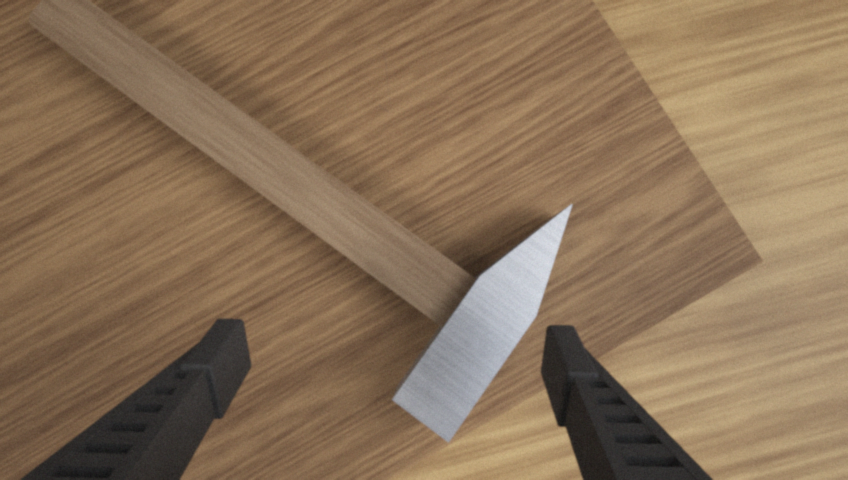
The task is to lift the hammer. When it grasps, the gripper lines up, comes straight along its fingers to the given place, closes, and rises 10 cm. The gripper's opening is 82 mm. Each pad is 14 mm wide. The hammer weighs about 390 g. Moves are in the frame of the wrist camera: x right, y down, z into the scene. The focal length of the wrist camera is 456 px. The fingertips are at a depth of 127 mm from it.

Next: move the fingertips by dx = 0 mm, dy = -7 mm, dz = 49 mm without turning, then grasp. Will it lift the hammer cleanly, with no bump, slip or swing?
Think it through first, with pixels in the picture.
Open fingertips: (297, 297) and (509, 301)
Their height above the table: 11 mm
Way in: a finger hits the hammer at (517, 341).
Answer: No.

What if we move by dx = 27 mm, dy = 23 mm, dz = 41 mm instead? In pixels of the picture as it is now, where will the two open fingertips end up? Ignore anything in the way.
(362, 381) and (586, 385)

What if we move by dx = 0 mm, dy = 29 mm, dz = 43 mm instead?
(293, 394) and (512, 399)

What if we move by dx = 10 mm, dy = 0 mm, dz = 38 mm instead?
(315, 319) and (542, 324)
